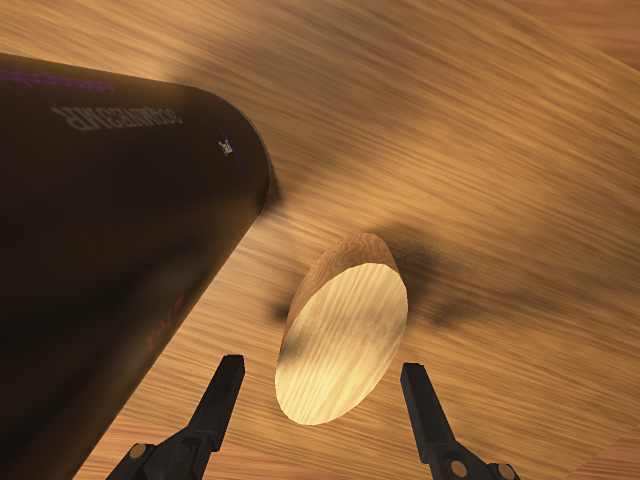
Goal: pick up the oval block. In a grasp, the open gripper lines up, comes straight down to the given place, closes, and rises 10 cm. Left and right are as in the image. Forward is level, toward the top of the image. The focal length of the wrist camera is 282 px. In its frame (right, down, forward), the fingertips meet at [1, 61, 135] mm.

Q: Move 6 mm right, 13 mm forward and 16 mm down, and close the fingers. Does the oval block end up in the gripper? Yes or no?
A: Yes

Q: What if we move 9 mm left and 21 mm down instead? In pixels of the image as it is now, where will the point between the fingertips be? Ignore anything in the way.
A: [307, 336]

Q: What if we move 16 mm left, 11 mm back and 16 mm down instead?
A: [293, 357]
